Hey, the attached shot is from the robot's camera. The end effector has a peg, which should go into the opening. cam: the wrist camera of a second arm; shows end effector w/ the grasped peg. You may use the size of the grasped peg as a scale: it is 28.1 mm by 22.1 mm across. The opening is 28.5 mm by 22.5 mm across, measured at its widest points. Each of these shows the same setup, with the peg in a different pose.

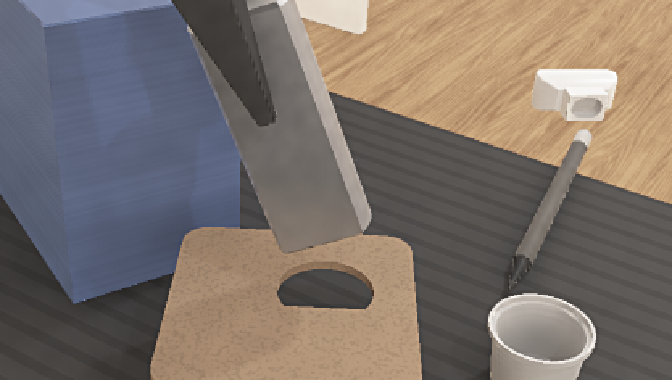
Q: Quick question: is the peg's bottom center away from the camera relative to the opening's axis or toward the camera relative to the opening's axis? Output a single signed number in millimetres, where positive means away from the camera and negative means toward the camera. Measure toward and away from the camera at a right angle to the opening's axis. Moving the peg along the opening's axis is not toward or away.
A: 2.6
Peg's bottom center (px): (325, 231)
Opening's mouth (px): (325, 290)
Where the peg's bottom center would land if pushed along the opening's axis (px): (322, 284)

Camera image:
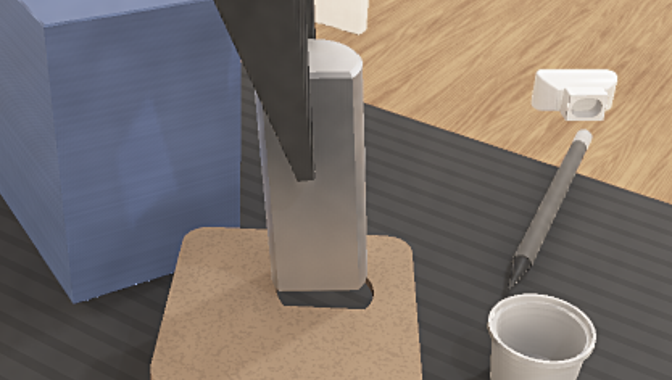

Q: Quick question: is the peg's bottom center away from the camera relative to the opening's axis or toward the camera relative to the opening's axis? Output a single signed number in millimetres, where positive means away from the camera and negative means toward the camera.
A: 3.0
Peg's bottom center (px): (319, 276)
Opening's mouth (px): (325, 290)
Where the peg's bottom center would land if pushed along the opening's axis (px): (319, 283)
